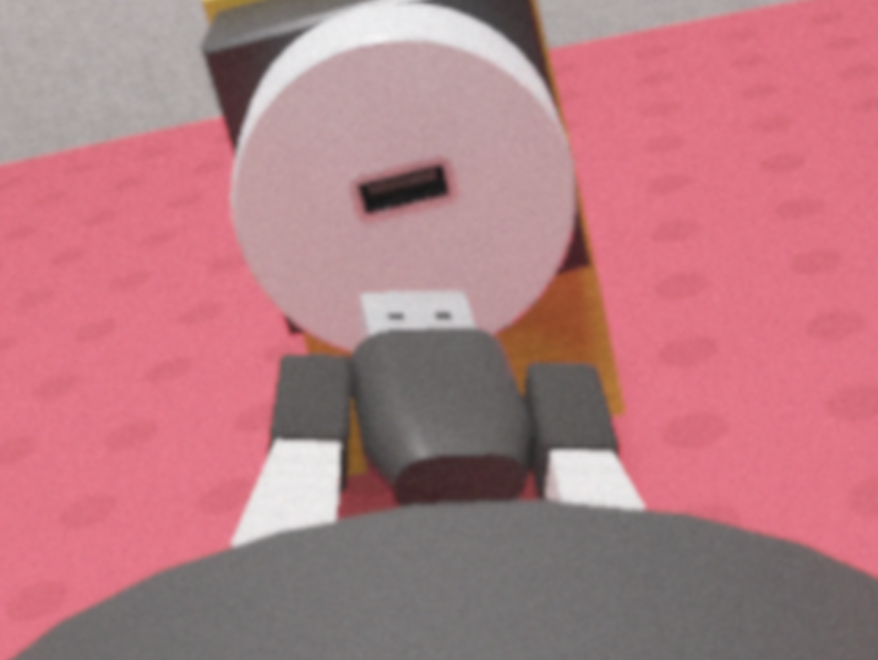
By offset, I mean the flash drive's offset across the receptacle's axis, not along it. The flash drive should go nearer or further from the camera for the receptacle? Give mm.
Nearer, 1 mm.
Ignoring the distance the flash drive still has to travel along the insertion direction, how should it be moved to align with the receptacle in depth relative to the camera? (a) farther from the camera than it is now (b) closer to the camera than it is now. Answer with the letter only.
b
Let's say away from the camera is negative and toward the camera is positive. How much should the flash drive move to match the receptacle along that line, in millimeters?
+1 mm
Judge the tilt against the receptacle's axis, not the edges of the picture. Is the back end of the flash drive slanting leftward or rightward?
It slants rightward.
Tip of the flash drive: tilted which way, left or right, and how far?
6.5° to the left
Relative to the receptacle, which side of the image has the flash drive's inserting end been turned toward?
Left
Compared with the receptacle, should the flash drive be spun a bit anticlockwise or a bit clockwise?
anticlockwise
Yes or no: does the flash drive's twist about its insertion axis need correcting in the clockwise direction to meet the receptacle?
No
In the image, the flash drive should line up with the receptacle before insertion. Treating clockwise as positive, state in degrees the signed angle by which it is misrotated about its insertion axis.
+16.8°
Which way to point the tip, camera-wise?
Away from the camera.
